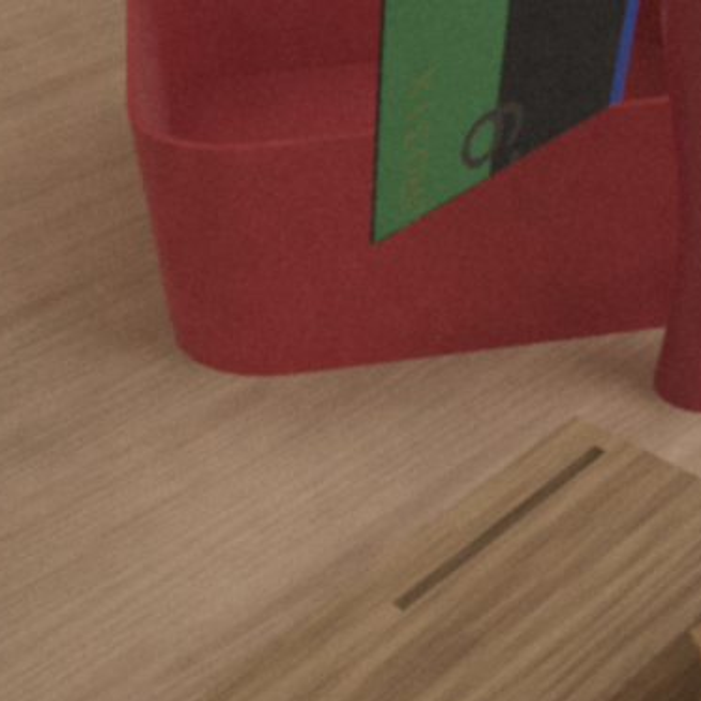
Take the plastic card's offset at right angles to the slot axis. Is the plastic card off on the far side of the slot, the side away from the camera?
No

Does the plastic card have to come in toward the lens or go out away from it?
out

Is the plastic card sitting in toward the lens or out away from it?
in

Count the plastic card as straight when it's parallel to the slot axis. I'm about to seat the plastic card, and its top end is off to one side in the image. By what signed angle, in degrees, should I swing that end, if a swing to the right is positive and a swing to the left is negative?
-7.0°

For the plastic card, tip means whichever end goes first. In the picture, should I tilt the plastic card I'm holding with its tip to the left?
No

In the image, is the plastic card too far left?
No

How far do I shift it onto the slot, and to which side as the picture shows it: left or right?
1.1 mm to the left

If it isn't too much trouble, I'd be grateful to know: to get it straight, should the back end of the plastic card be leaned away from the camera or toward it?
Away

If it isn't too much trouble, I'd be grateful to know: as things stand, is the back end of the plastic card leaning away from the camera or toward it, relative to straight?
Toward
